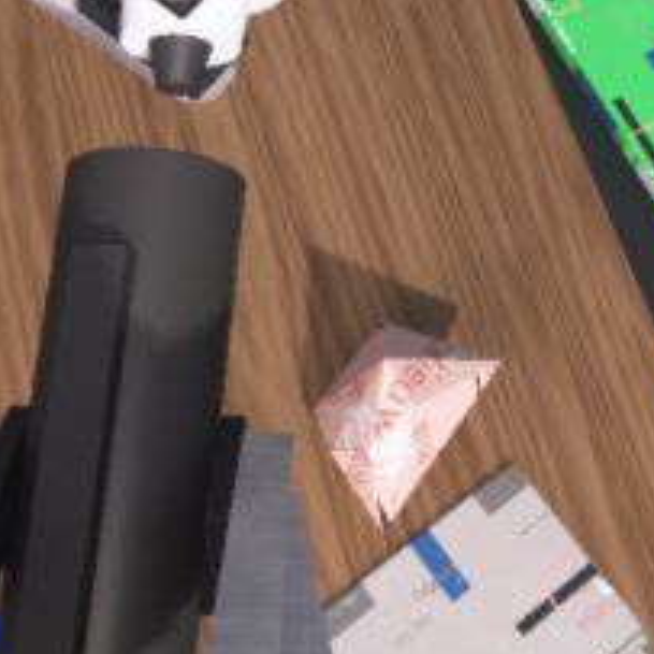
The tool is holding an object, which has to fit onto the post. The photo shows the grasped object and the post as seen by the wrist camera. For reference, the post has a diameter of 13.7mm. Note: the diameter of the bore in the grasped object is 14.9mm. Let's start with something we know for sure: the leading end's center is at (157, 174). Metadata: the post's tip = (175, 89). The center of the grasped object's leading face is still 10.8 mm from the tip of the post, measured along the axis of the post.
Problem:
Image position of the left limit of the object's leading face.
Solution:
(66, 165)

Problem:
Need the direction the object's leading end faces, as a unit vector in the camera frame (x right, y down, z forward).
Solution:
[0.04, -0.90, 0.43]

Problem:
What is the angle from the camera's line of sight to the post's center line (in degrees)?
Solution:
70°

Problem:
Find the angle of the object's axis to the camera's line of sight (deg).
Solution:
73°

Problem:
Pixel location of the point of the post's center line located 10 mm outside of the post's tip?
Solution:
(164, 182)

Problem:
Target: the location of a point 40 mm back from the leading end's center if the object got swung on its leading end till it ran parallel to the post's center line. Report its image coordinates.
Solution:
(105, 615)

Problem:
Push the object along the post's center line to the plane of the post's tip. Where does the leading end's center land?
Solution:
(169, 70)

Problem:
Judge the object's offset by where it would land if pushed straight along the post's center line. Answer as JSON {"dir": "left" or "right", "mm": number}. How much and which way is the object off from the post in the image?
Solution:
{"dir": "left", "mm": 1}

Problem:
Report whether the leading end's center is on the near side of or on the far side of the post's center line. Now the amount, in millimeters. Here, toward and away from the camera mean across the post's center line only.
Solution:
near side, 5 mm

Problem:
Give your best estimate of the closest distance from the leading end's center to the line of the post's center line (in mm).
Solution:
5 mm

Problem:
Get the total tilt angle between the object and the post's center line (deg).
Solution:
1°
